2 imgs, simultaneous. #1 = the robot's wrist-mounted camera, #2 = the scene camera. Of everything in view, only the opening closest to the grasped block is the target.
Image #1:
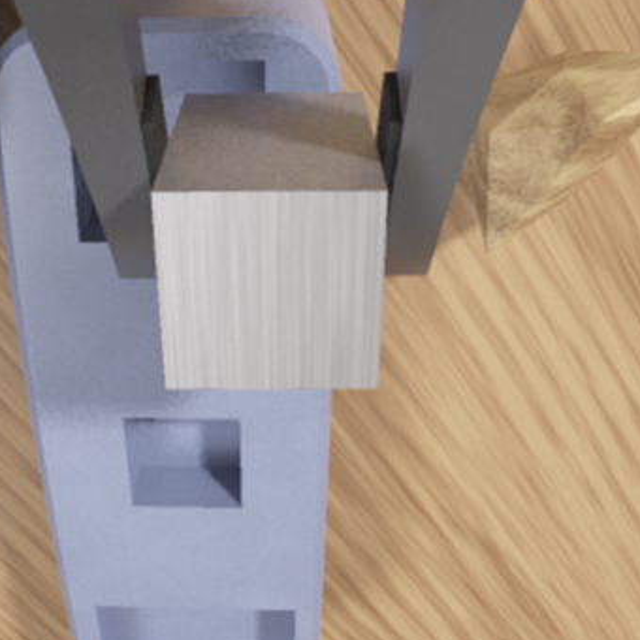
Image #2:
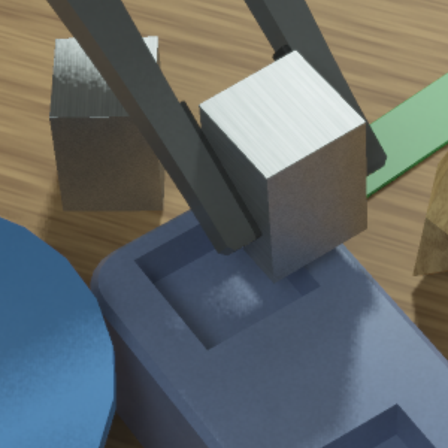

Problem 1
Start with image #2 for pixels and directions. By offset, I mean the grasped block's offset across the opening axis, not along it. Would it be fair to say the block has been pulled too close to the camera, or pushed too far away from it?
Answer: pushed

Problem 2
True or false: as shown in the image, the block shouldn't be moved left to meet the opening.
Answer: False

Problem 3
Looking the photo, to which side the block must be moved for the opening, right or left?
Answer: Left

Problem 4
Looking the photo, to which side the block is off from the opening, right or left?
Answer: Right
